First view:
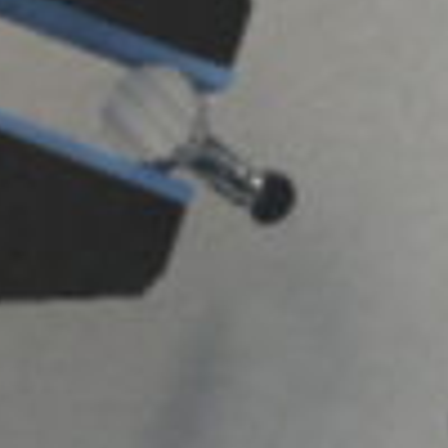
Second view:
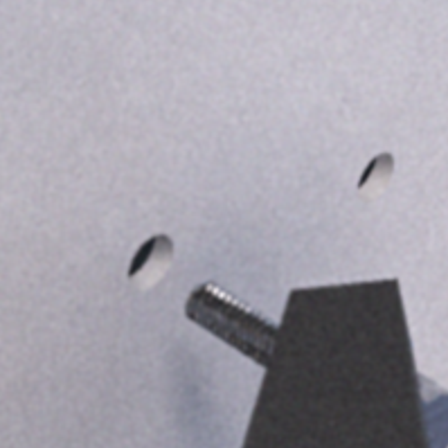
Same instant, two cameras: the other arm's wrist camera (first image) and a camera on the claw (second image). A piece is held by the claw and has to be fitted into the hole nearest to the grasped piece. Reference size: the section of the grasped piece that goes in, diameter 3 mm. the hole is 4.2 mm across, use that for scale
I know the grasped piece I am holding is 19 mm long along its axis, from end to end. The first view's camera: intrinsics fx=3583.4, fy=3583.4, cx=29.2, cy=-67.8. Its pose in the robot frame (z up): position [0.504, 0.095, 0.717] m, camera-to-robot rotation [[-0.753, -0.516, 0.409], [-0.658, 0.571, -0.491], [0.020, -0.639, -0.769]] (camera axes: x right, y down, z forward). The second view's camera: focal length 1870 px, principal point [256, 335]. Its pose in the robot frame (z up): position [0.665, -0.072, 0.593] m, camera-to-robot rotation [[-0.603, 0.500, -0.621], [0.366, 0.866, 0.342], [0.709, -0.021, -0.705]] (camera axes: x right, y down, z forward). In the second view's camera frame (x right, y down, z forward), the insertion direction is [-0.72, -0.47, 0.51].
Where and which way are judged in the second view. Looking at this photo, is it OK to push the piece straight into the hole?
Yes. It's lined up and straight, so slide it straight in.
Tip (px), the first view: [244, 188]
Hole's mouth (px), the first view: [268, 197]
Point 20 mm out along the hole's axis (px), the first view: [172, 122]
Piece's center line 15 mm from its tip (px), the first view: [171, 130]
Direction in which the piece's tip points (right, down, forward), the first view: [0.39, 0.33, 0.86]
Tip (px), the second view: [199, 299]
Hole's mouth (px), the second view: [151, 262]
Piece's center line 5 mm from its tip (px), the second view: [253, 334]
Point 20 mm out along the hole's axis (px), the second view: [377, 407]
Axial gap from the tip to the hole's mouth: 0.45 cm
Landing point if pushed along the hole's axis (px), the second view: [151, 268]
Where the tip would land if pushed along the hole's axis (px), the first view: [265, 204]
